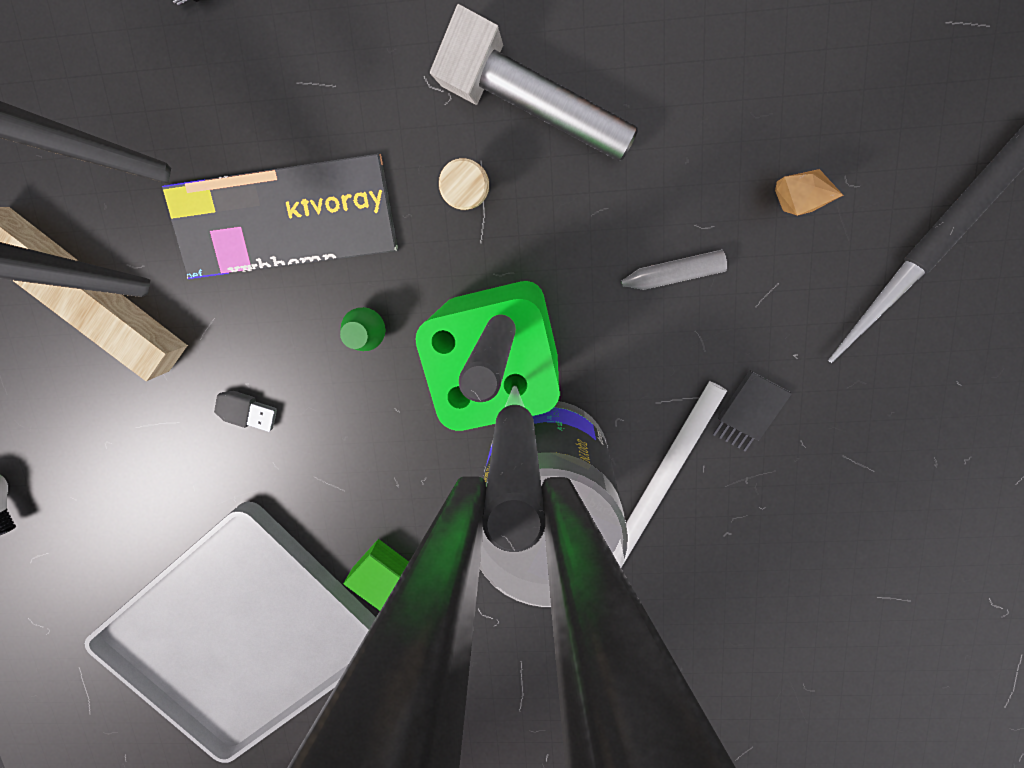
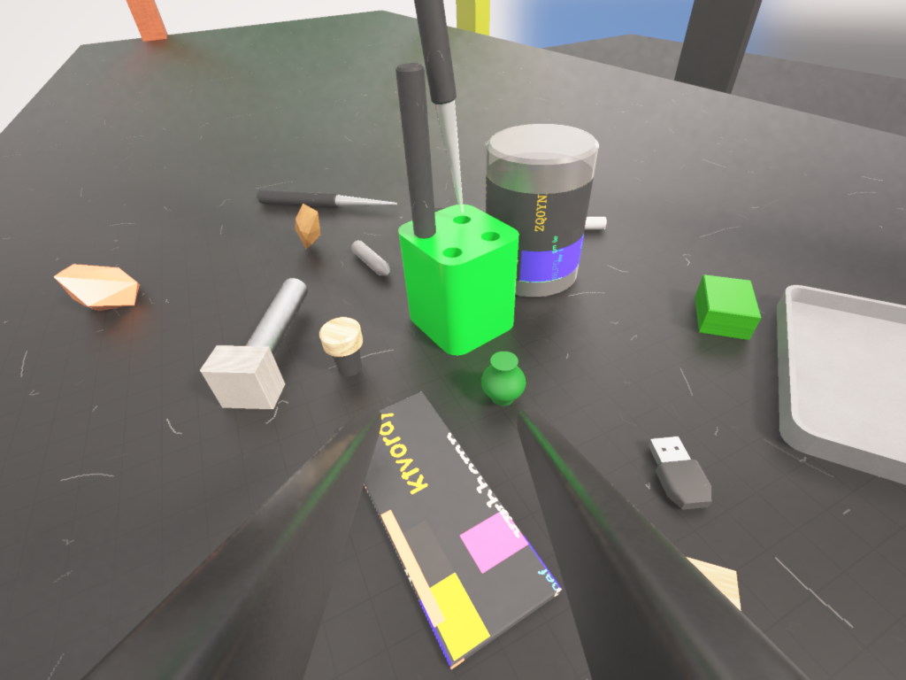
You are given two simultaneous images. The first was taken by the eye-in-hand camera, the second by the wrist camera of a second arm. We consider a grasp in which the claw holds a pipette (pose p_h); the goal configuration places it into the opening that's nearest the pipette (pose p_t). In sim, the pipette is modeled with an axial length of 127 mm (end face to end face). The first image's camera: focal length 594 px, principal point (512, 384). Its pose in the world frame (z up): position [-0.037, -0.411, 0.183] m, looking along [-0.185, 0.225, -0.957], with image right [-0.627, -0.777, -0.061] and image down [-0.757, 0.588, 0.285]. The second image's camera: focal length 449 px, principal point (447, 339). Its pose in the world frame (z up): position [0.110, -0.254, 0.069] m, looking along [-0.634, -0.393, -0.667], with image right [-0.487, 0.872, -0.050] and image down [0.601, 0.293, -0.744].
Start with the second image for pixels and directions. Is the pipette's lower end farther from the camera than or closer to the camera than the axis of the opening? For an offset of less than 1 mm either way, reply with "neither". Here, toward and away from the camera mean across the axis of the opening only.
neither
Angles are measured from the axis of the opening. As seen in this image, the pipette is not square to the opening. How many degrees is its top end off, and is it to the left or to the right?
7 degrees, to the left
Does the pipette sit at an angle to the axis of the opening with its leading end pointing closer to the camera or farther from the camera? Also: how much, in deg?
1° closer
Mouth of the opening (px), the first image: (515, 385)
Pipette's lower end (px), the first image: (514, 388)
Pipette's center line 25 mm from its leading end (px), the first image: (514, 402)
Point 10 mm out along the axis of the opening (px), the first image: (513, 392)
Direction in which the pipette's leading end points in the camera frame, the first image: [0.01, -0.19, 0.98]
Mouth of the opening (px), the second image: (461, 219)
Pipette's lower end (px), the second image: (461, 211)
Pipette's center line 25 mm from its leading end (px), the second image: (454, 163)
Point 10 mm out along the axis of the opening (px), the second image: (461, 201)
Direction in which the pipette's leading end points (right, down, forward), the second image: [0.17, 0.74, 0.65]
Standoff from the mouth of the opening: 4.5 mm
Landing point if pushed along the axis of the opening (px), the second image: (462, 219)
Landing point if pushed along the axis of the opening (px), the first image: (515, 385)
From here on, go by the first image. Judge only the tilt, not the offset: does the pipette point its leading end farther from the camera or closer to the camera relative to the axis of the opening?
Farther
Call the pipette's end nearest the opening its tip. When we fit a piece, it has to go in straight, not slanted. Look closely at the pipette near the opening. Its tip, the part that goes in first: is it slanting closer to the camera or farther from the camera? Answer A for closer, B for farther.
B
